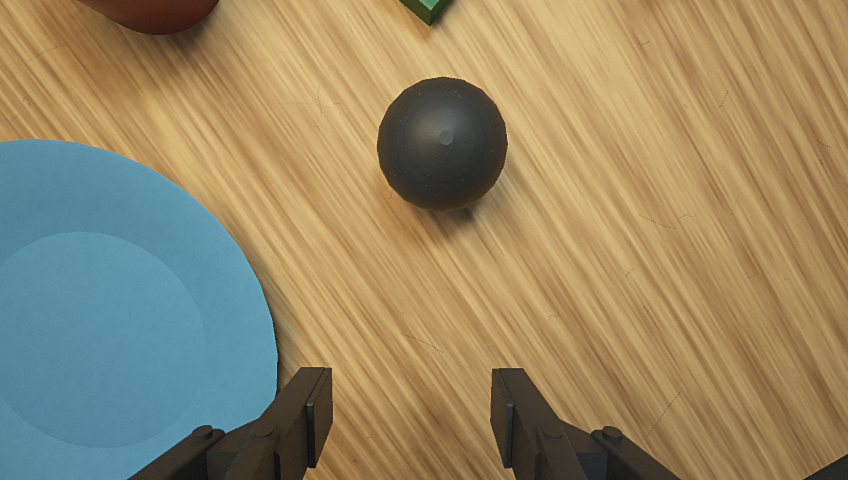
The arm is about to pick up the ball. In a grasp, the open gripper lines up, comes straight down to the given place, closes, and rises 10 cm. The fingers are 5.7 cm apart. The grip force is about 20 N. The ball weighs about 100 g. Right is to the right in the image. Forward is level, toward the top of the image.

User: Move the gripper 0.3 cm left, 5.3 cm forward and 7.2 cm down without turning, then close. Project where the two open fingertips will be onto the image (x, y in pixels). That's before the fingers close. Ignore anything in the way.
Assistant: (354, 229) and (462, 229)

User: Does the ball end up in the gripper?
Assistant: No
